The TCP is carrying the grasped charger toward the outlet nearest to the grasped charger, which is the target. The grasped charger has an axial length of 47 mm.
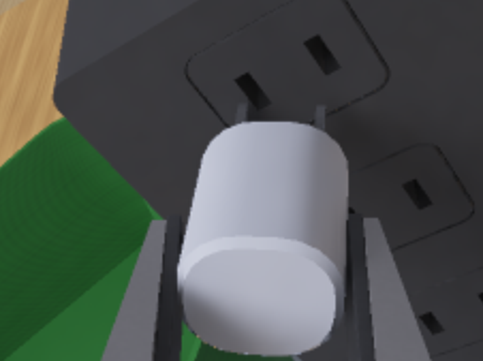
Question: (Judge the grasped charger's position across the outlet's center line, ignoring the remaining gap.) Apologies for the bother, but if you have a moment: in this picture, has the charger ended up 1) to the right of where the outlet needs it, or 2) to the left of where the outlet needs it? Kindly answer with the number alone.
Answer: 2
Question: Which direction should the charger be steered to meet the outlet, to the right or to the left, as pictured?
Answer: It should be steered to the right.
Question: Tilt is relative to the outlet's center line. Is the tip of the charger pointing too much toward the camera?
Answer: No
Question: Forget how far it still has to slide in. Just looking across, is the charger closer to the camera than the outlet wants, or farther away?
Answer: farther away
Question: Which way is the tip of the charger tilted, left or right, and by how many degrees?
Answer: Right, 5 degrees
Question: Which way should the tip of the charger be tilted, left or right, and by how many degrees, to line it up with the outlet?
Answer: Left, 5 degrees
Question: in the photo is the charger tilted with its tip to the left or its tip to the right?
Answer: right
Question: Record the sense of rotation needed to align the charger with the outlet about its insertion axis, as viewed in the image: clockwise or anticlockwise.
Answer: anticlockwise
